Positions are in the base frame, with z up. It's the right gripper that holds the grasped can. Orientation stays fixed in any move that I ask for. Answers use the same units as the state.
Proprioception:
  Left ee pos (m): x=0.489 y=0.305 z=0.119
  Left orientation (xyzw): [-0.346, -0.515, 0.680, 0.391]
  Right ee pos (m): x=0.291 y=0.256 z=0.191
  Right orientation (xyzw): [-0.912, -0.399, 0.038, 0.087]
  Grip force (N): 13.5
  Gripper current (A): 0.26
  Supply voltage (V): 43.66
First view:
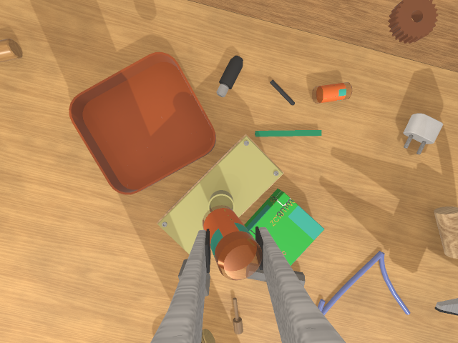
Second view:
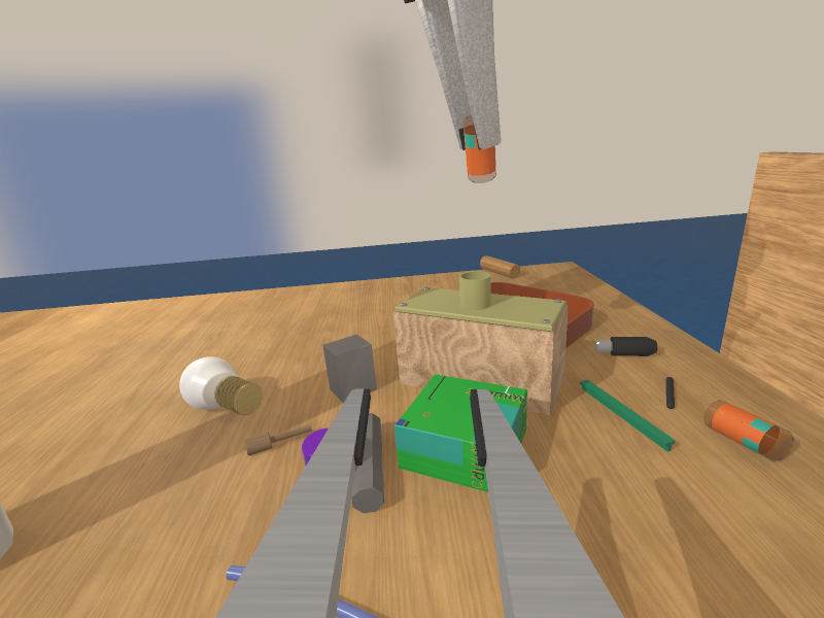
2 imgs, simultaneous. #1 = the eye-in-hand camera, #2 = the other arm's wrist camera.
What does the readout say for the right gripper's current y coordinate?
0.256 m
